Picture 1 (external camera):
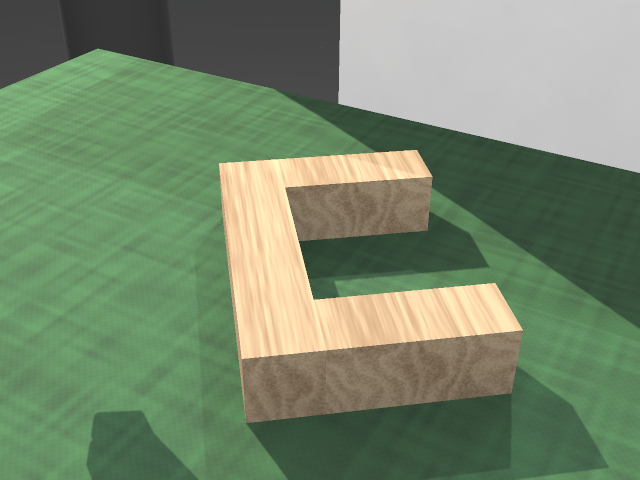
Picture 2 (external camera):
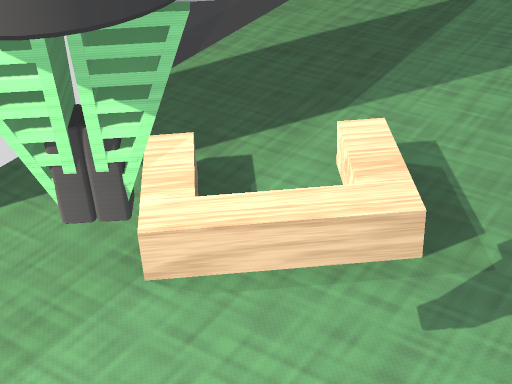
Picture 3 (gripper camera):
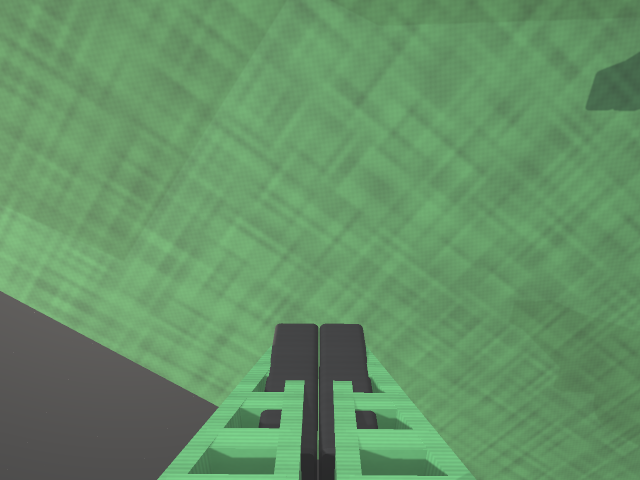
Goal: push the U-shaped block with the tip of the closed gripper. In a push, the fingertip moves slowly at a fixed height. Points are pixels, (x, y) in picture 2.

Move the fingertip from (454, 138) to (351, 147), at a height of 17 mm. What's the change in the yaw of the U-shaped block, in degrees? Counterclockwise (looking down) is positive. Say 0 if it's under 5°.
11
